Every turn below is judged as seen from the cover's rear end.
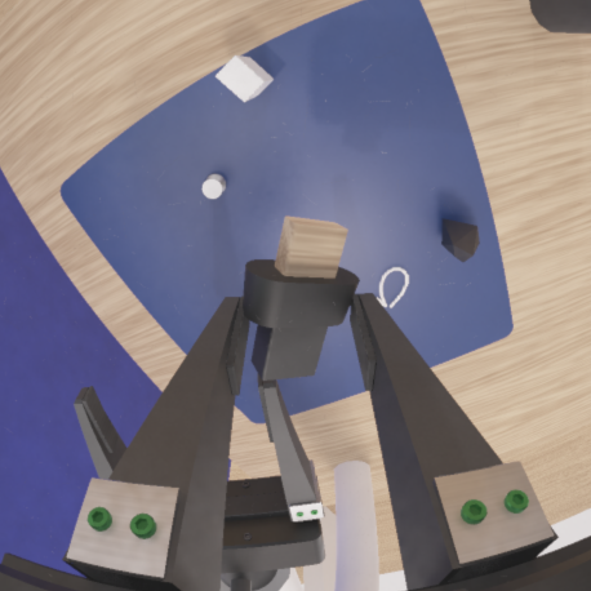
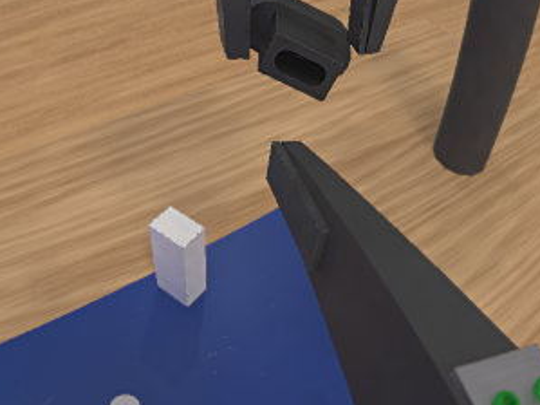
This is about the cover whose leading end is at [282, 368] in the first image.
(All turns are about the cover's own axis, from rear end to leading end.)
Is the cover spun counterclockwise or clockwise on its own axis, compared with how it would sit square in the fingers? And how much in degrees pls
counterclockwise, 24.5°
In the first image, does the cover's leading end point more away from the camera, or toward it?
away
